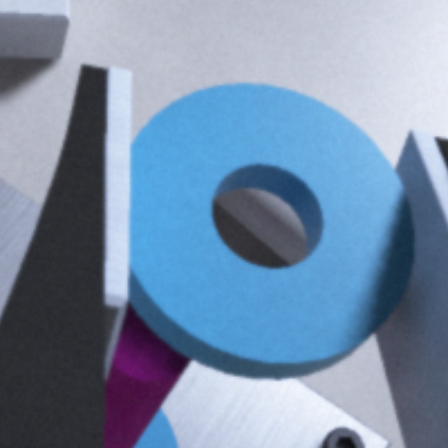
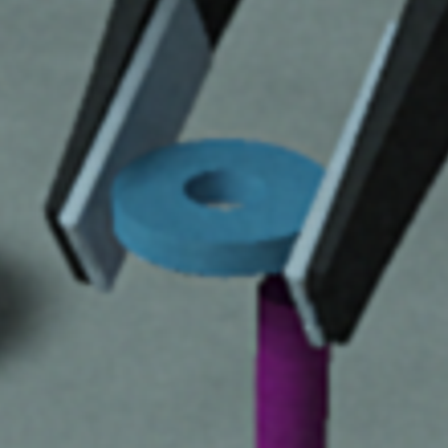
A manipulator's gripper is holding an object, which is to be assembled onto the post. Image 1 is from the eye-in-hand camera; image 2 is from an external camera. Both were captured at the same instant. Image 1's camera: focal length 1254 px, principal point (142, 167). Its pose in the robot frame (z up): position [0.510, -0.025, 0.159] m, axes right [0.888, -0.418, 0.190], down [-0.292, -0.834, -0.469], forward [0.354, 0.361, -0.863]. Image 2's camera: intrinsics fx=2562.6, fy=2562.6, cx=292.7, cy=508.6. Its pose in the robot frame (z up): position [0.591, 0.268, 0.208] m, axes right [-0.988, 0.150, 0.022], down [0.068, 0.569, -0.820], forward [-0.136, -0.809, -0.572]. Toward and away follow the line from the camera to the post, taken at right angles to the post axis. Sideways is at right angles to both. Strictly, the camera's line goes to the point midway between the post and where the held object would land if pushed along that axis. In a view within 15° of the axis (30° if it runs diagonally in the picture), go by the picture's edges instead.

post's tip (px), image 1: (149, 332)
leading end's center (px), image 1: (253, 238)
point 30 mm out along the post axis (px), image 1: (232, 181)
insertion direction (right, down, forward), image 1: [-0.19, 0.47, 0.86]
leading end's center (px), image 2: (224, 224)
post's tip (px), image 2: (295, 287)
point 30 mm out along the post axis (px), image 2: (301, 57)
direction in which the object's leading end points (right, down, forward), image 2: [-0.02, 0.82, 0.57]
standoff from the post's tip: 10.2 mm
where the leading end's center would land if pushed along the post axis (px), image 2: (224, 299)
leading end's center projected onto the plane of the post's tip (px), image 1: (224, 283)

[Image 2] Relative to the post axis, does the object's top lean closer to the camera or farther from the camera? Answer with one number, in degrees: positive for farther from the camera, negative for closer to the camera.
0

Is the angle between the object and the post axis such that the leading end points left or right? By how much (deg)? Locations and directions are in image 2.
0°

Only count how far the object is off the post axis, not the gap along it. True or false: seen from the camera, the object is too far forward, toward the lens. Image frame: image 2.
True

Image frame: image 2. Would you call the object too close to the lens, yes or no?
Yes

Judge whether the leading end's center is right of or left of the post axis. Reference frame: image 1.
right

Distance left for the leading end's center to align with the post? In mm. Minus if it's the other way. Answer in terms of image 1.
3.6
